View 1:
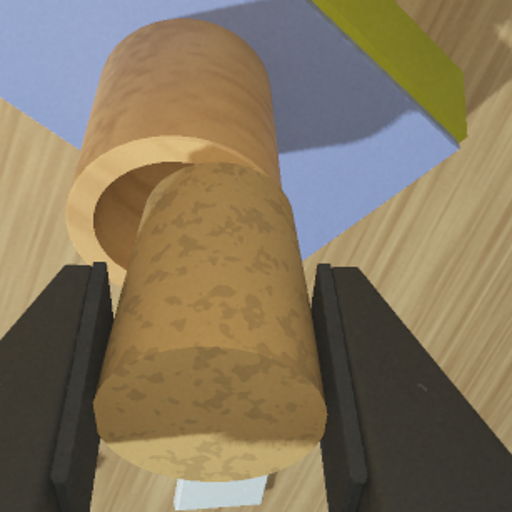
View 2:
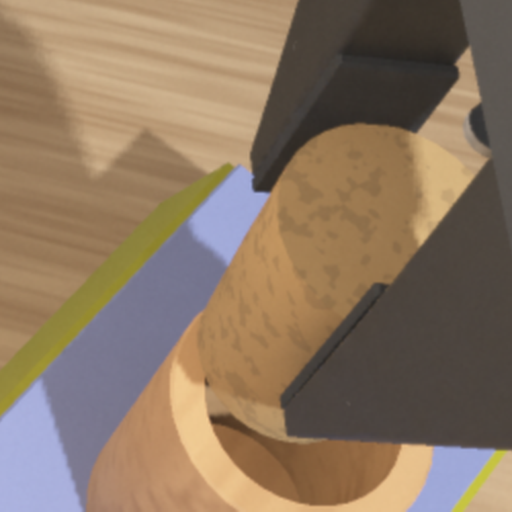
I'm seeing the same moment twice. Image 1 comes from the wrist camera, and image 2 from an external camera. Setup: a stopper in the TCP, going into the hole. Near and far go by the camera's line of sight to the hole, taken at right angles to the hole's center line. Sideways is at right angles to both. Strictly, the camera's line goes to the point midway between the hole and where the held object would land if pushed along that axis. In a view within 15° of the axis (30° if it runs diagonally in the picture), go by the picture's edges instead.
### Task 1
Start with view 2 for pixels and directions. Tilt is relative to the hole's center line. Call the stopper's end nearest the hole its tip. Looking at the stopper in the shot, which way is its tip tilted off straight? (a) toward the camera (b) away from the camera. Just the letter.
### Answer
b
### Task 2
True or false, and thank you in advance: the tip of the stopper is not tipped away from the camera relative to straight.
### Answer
False
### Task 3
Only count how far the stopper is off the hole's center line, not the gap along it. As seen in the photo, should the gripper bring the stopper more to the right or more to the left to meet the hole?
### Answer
It should bring it more to the right.
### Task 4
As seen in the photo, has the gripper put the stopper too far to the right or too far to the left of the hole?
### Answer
It has put it too far to the left.
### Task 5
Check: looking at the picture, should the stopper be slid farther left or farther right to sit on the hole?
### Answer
Farther right
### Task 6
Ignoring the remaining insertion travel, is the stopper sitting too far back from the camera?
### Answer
Yes.
